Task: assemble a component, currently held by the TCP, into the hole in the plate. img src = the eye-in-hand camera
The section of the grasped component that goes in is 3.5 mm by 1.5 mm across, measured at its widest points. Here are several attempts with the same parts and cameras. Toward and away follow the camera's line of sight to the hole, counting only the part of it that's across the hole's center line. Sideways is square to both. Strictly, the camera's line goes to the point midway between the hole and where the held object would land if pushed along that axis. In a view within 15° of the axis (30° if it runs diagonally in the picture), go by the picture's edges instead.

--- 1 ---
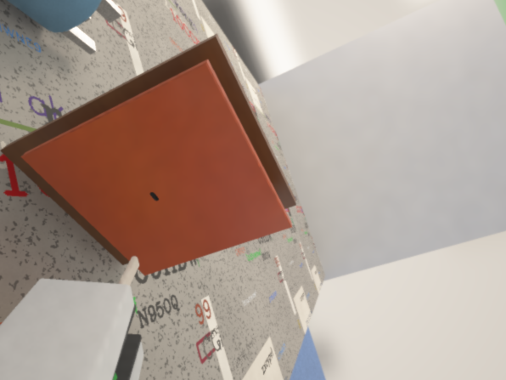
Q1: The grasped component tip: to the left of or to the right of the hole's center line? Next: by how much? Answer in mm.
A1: right, 1.7 mm
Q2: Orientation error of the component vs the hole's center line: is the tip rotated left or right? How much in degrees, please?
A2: right, 4°
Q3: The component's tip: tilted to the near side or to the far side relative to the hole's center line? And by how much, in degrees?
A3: far side, 6°
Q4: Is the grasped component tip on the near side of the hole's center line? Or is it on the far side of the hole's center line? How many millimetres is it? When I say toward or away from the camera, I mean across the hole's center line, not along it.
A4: near side, 3.2 mm
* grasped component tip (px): (135, 261)
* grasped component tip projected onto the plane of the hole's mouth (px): (162, 191)
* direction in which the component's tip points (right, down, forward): [0.01, -0.51, 0.86]
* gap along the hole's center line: 29.6 mm

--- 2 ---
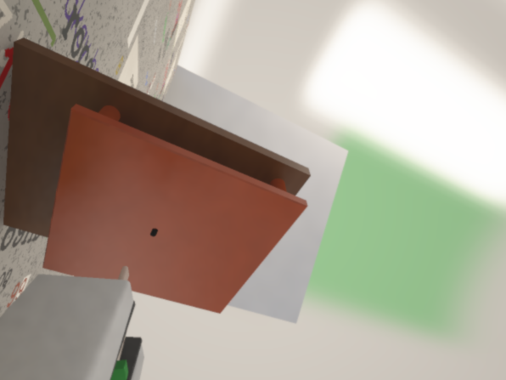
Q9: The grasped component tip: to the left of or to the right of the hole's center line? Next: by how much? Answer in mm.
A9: left, 3.9 mm
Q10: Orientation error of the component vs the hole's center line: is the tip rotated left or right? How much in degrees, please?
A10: left, 1°
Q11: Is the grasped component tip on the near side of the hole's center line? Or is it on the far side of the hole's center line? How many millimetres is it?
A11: near side, 0.9 mm
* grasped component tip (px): (125, 271)
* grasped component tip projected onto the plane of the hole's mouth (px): (141, 226)
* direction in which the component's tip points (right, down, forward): [-0.15, -0.40, 0.90]
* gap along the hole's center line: 16.5 mm

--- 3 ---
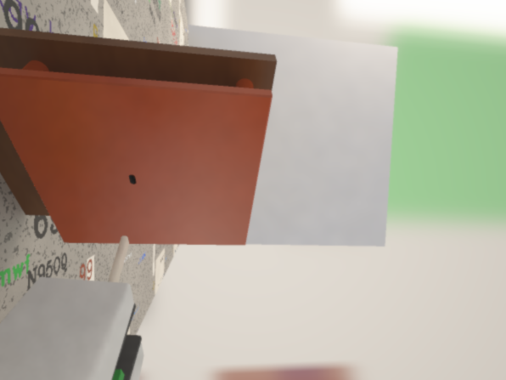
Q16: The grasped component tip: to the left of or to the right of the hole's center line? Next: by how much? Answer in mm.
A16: right, 2.1 mm
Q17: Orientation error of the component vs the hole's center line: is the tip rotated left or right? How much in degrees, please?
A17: right, 1°
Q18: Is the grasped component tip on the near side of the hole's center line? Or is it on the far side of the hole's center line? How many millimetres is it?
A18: near side, 2.8 mm
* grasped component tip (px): (125, 240)
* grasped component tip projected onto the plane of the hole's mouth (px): (142, 174)
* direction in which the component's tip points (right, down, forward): [-0.04, -0.73, 0.69]
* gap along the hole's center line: 23.0 mm

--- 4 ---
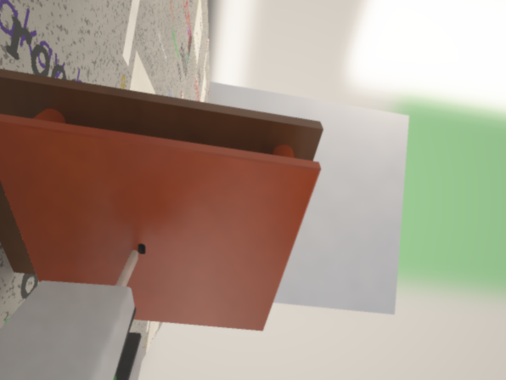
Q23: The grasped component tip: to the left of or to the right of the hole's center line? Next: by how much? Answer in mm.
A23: left, 1.0 mm
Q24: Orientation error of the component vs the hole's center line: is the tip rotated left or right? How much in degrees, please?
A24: right, 3°
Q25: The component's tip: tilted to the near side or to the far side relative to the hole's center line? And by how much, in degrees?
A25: far side, 1°
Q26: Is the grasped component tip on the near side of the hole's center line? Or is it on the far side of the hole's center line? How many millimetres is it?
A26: far side, 2.5 mm
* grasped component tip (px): (135, 254)
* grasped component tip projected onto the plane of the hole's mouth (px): (135, 254)
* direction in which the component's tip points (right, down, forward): [0.03, -0.58, 0.82]
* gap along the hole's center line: 0.2 mm

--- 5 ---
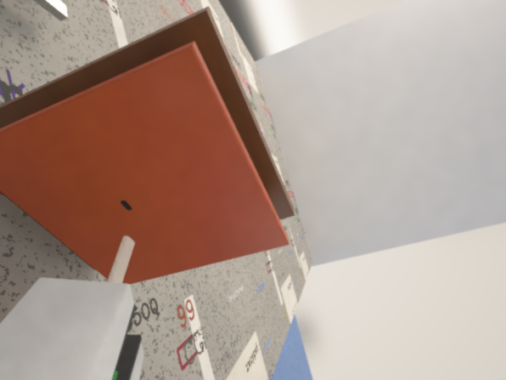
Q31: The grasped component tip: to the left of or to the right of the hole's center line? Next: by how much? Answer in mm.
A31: right, 3.8 mm
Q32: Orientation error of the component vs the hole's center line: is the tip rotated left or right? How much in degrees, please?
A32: left, 2°
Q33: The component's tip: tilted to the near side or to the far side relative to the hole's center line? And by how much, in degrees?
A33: near side, 5°
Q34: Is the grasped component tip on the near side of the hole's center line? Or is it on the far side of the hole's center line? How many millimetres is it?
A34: near side, 4.1 mm
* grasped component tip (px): (129, 239)
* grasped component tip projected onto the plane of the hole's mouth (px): (144, 200)
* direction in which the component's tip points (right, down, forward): [0.01, -0.73, 0.69]
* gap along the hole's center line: 13.8 mm

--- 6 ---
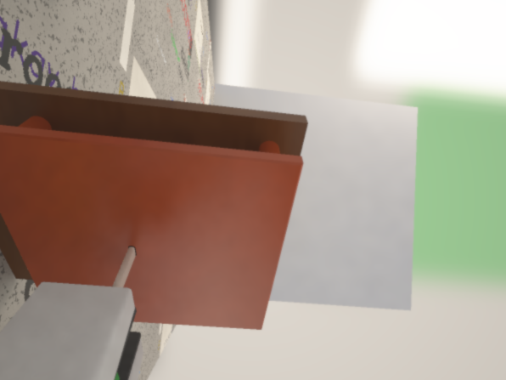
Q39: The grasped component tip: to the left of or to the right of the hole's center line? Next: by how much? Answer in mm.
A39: 0.0 mm
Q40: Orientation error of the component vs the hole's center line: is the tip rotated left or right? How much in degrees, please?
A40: 0°
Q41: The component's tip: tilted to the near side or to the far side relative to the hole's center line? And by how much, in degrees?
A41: 0°
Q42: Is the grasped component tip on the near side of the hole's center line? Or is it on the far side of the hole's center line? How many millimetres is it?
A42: 0.0 mm
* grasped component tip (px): (132, 251)
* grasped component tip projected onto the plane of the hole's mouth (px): (132, 251)
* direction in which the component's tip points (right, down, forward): [0.00, -0.61, 0.79]
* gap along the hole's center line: 0.2 mm

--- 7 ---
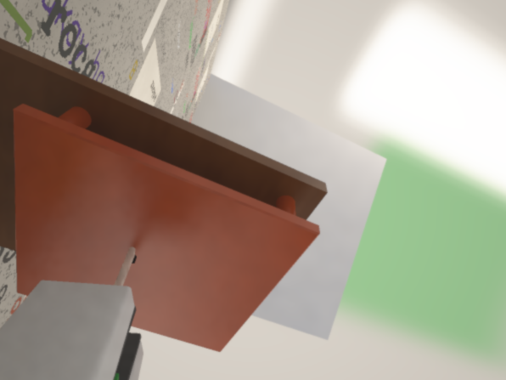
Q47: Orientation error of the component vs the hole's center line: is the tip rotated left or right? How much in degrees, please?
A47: left, 4°
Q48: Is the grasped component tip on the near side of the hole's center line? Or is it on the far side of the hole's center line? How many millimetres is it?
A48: near side, 2.8 mm
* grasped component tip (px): (132, 251)
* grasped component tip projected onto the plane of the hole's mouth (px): (132, 250)
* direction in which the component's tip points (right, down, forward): [0.00, -0.61, 0.79]
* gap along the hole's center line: 0.2 mm
